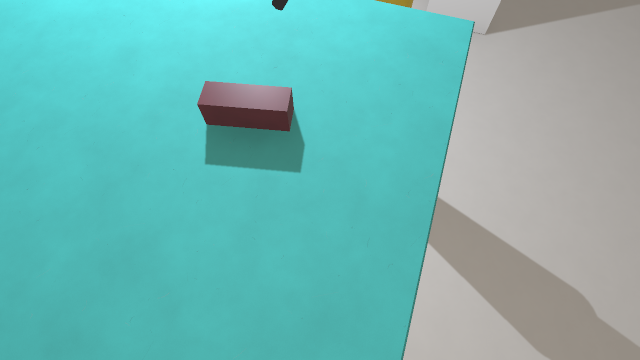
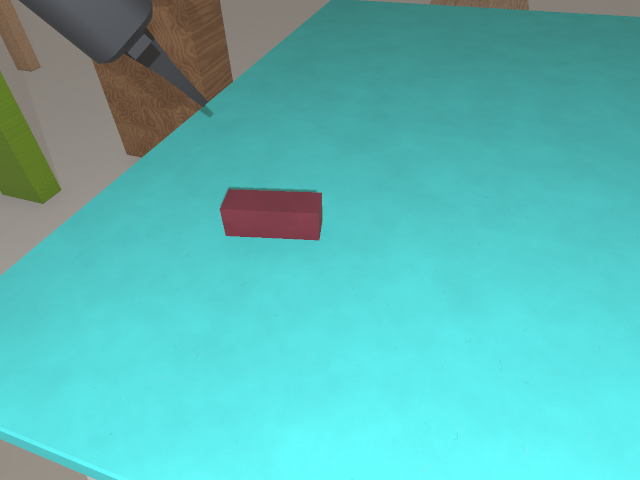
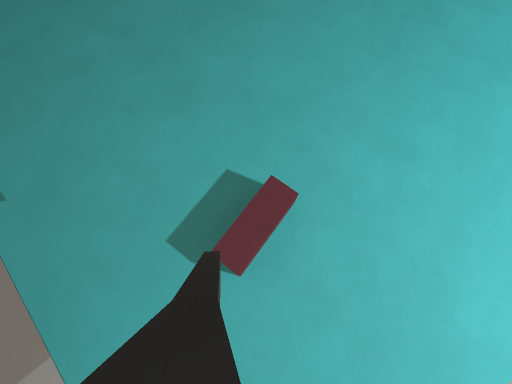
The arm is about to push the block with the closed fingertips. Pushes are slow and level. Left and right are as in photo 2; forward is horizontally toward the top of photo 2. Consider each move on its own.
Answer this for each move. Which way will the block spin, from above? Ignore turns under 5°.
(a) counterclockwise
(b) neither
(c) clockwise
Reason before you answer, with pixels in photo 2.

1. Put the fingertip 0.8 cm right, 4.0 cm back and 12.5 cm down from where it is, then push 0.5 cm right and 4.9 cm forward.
Center of mass: (273, 214)
Path: (231, 245) to (243, 213)
Looking along the push, its line passes 3.3 cm left of the center of mass.
Pushing on the left turns it clockwise.
Answer: c

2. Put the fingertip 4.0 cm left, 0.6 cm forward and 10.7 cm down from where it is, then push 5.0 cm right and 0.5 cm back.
Center of mass: (273, 214)
Path: (187, 202) to (235, 204)
Looking along the push, its line passes 0.3 cm right of the center of mass.
That leaves almost no lever to turn it.
Answer: b

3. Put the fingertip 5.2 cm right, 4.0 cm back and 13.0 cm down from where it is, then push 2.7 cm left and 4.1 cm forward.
Center of mass: (273, 214)
Path: (277, 248) to (254, 221)
Looking along the push, its line passes 1.7 cm left of the center of mass.
Pushing on the left turns it clockwise.
Answer: c

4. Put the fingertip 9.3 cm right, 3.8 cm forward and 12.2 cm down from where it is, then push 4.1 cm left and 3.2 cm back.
Center of mass: (273, 214)
Path: (320, 193) to (280, 212)
Looking along the push, its line passes 0.1 cm left of the center of mass.
The fingertip meets that side 46° from head-on, so it slides along it, and the force ends up left of the center of mass.
That turns it clockwise.
Answer: c

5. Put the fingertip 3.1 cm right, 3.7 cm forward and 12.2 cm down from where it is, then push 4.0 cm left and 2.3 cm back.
Center of mass: (273, 214)
Path: (262, 195) to (221, 209)
Looking along the push, its line passes 3.8 cm right of the center of mass.
Pushing on the right turns it counterclockwise.
Answer: a

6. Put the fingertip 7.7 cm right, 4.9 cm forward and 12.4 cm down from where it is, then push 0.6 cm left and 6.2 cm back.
Center of mass: (273, 214)
Path: (305, 189) to (297, 226)
Looking along the push, its line passes 2.6 cm left of the center of mass.
Pushing on the left turns it clockwise.
Answer: c
